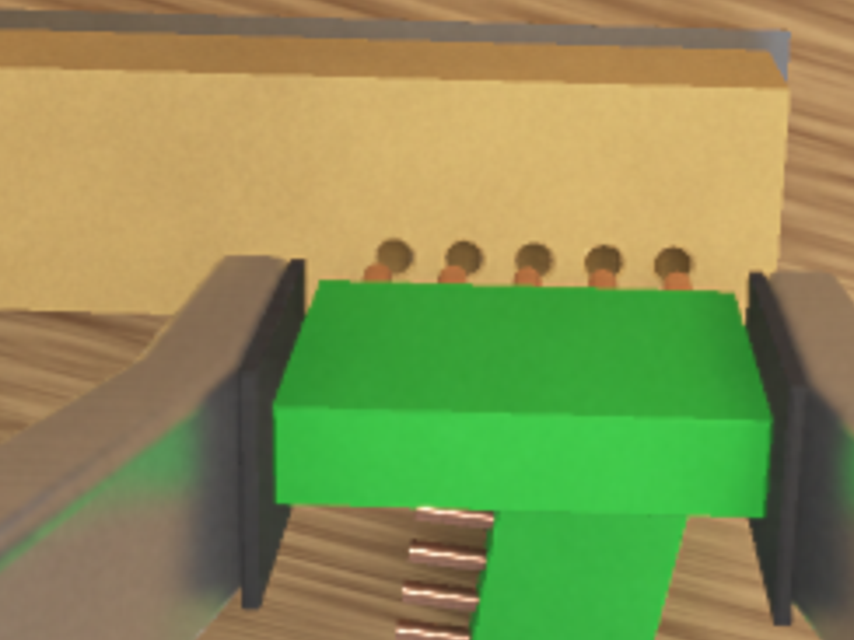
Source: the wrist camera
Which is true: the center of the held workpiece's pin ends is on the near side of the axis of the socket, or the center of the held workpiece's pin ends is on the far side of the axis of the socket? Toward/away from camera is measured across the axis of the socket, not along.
Near side
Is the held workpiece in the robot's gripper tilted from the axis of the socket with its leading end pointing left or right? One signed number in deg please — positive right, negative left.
0
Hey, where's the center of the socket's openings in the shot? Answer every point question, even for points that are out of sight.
(533, 262)
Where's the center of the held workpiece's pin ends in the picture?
(527, 281)
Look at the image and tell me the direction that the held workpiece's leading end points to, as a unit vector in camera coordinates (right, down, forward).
[0.01, -0.25, 0.97]
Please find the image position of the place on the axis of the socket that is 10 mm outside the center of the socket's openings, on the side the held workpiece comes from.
(532, 299)
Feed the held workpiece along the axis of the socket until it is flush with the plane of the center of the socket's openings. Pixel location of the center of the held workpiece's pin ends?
(528, 241)
